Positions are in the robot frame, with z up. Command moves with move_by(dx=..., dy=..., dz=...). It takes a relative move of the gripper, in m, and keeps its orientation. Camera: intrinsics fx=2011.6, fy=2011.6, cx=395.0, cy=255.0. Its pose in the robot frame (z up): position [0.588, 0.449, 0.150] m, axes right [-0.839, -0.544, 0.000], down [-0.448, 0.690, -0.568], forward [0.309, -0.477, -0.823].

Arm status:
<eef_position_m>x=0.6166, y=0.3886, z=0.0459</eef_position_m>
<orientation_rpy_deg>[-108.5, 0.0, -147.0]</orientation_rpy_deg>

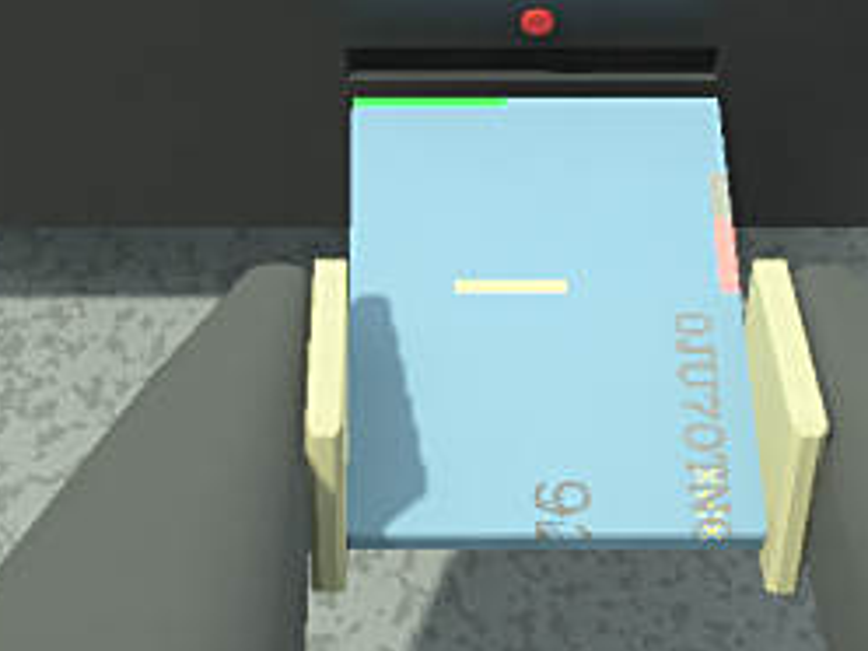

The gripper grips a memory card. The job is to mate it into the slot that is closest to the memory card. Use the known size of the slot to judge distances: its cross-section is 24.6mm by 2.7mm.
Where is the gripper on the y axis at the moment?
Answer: 0.3886 m
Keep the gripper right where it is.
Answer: move_by(dx=0.0000, dy=0.0000, dz=0.0000)
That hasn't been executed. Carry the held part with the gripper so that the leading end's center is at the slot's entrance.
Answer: move_by(dx=0.0019, dy=-0.0031, dz=-0.0001)
